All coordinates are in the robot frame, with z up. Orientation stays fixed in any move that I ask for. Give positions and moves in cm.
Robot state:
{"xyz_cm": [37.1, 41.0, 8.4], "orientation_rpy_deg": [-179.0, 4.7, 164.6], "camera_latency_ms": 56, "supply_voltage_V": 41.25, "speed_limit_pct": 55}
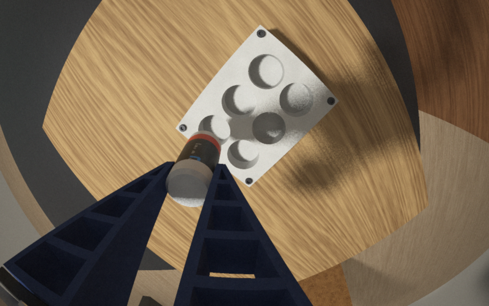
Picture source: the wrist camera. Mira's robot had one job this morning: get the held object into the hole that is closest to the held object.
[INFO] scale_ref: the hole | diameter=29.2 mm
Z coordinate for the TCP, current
8.4
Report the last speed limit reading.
55%
